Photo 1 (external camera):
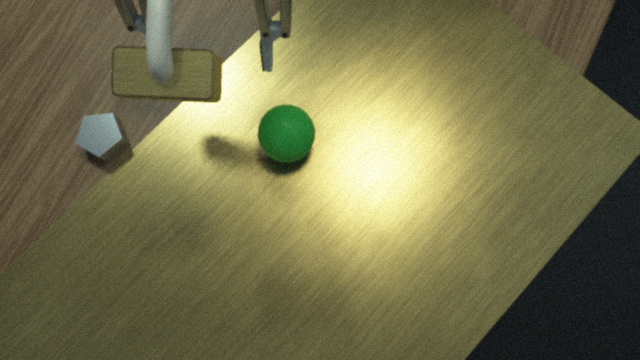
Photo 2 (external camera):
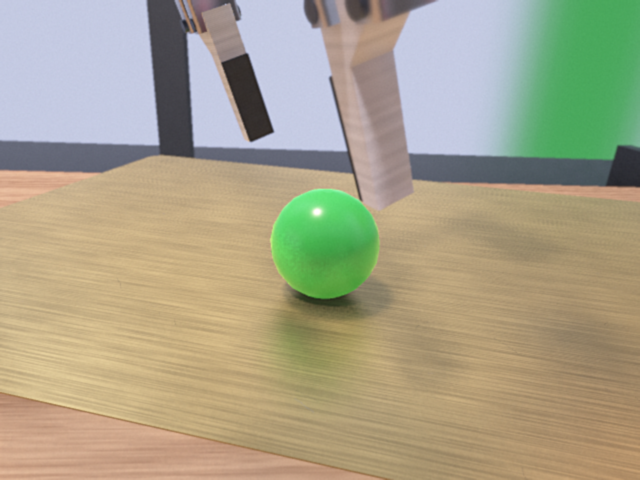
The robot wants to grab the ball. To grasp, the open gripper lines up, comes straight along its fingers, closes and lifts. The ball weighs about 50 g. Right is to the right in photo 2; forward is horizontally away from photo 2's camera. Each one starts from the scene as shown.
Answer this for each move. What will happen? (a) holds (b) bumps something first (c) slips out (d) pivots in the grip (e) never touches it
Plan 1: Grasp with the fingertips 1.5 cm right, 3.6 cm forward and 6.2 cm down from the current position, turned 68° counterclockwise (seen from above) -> e
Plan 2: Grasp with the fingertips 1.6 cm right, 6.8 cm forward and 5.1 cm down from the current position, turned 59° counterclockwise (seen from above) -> a
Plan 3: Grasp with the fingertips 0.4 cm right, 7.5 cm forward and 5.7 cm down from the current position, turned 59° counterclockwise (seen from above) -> a
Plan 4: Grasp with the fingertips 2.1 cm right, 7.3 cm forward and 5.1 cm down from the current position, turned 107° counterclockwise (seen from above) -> a
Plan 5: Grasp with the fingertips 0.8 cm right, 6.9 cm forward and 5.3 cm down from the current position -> a
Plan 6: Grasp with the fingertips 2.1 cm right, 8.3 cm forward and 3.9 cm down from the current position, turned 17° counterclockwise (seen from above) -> c
